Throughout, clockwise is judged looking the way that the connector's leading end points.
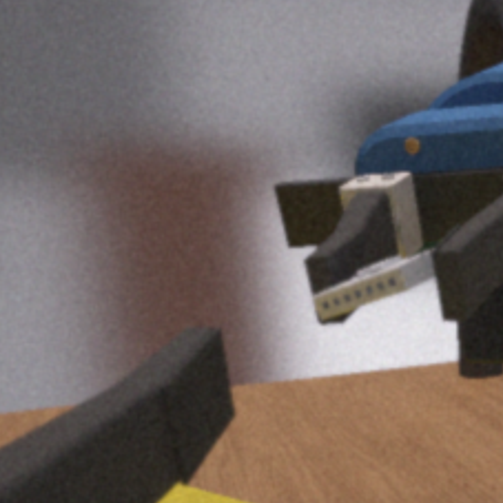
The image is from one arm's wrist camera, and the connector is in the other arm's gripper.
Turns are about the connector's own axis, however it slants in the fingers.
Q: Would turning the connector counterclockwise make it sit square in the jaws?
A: yes
